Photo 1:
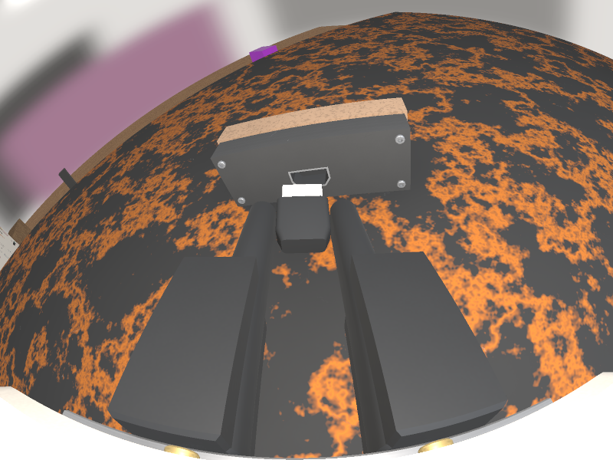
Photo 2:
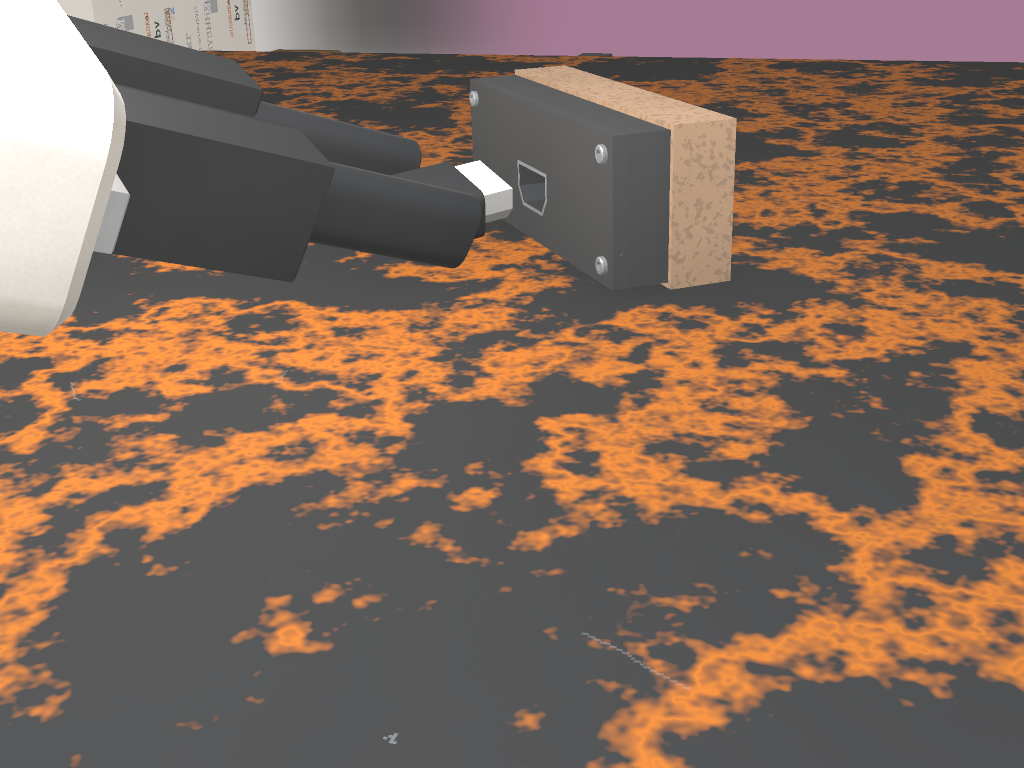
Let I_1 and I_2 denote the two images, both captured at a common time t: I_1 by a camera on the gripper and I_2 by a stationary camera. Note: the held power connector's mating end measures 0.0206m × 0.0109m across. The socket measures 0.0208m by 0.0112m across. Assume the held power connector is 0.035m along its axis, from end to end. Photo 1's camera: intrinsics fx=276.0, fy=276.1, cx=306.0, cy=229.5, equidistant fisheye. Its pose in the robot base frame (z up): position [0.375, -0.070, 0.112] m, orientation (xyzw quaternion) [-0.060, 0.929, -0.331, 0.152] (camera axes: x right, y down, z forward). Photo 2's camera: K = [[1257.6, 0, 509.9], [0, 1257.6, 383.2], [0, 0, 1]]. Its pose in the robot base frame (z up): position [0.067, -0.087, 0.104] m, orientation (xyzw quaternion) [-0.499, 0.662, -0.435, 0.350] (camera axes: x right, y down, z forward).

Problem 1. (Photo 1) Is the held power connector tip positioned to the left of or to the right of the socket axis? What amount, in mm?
left, 3 mm
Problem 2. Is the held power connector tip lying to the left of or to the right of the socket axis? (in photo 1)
left
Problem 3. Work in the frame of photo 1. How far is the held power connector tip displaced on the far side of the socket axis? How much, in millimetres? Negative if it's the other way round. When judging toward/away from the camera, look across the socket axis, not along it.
1
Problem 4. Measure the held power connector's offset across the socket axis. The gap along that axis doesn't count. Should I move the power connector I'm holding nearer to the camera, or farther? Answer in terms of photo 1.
I should move it nearer.
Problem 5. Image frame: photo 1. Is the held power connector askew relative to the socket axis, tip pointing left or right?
left
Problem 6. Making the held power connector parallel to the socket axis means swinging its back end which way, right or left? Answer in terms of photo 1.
left
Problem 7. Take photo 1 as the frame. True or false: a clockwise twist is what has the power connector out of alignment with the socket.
True
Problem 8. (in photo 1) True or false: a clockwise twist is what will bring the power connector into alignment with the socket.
False
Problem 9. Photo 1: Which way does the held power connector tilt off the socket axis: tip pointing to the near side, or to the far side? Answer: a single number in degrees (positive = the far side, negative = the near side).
-3
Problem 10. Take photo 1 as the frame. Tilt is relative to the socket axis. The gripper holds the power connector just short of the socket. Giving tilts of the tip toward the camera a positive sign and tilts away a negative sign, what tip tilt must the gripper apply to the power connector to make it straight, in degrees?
-3°
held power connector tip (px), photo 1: x=302, y=191
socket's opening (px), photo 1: x=310, y=178
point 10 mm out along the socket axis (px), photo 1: x=308, y=190
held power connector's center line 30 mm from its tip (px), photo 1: x=303, y=236
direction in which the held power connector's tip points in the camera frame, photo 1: [-0.03, -0.81, 0.58]
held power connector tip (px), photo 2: x=496, y=190
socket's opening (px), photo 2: x=532, y=188
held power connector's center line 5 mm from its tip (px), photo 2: x=481, y=194
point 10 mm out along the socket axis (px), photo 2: x=500, y=192
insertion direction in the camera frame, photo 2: [0.93, -0.16, 0.32]
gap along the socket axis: 10 mm
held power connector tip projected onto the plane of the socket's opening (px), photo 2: x=527, y=186
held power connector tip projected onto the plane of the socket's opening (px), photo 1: x=304, y=179
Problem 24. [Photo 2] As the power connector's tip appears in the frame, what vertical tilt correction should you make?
Tip tilted down
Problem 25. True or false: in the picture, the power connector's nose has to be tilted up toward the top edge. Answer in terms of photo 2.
False
